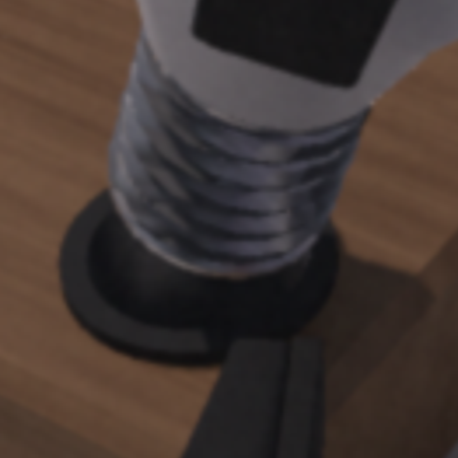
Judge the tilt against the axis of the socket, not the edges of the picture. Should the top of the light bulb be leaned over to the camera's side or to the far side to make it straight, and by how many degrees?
To the far side, 10.5 degrees.
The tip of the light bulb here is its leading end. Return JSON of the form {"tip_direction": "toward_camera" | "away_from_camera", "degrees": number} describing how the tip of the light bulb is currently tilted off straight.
{"tip_direction": "away_from_camera", "degrees": 10.5}
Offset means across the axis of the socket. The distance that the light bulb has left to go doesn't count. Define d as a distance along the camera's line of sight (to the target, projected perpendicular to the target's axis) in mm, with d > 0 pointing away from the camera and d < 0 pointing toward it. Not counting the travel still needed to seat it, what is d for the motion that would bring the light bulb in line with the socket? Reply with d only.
3.9
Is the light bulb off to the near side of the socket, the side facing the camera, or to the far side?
near
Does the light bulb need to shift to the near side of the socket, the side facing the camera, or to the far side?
far
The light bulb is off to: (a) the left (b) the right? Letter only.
b
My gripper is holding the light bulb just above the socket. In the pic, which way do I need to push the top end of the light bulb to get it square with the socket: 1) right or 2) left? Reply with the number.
2
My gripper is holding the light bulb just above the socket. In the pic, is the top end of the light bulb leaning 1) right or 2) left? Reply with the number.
1
